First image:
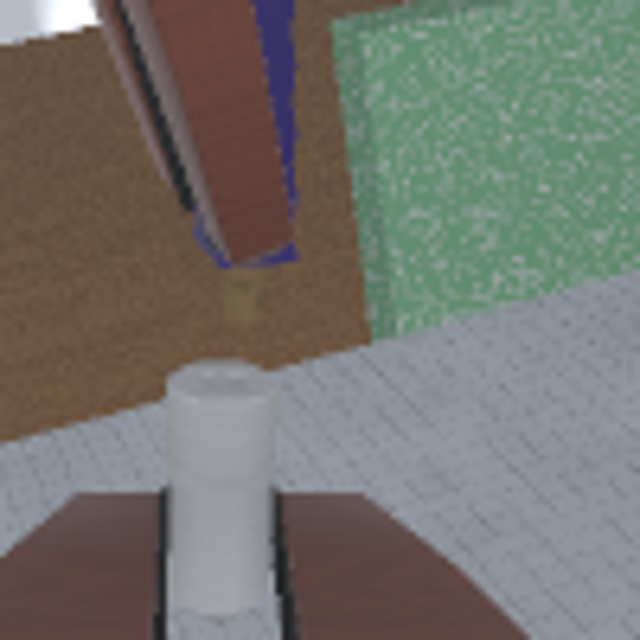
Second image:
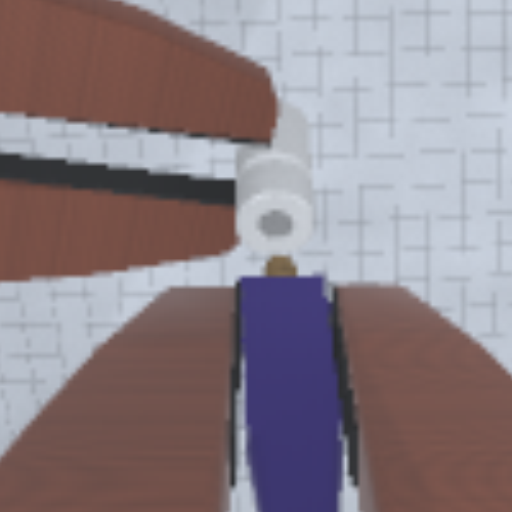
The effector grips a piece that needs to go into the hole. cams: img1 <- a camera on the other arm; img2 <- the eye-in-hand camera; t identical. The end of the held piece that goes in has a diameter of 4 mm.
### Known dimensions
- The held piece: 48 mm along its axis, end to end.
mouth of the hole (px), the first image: [223, 380]
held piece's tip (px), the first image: [245, 316]
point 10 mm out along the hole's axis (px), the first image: [226, 278]
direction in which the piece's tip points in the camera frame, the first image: [0.03, 0.94, 0.34]
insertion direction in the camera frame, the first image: [-0.03, 0.93, 0.36]
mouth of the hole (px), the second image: [275, 225]
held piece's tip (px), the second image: [280, 267]
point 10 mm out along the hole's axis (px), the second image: [276, 275]
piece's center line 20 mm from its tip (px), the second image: [288, 372]
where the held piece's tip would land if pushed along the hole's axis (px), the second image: [279, 237]
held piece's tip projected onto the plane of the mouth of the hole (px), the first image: [242, 376]
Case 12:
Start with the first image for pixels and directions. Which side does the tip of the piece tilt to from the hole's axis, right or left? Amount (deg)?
Unclear from this view: probably between 10° left and 25° right. I'd look again from closer, or from another side.
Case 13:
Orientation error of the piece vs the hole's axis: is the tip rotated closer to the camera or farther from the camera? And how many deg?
Hard to tell from this view: probably between 12° closer and 27° farther. A closer look or another angle would help.
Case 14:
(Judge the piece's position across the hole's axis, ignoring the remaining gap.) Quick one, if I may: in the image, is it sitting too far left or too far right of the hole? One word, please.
right
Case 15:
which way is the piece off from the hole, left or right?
right
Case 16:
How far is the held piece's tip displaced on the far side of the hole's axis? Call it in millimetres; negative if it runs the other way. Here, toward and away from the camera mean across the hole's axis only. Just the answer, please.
1.0
